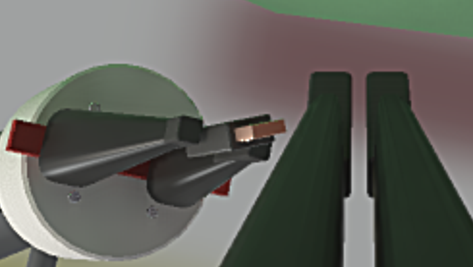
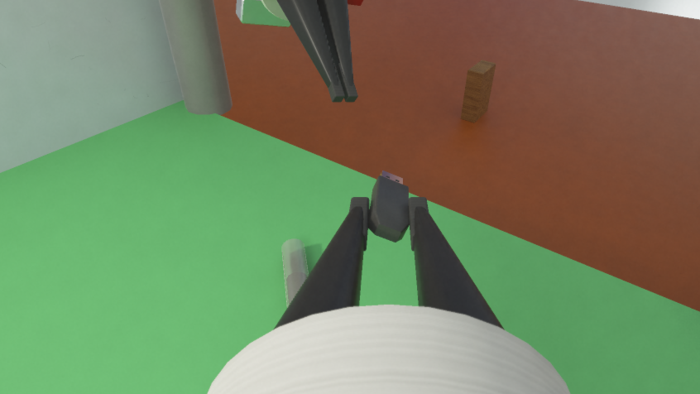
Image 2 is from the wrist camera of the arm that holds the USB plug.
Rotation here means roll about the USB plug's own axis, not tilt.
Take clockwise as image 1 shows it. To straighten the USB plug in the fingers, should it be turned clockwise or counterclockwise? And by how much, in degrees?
Clockwise, 23 degrees
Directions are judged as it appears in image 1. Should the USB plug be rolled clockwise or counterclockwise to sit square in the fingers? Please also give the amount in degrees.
Clockwise, 23 degrees
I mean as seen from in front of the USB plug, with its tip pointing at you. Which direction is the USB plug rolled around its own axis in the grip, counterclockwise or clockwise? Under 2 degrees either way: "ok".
Counterclockwise
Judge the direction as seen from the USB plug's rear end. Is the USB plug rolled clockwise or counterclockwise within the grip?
Clockwise
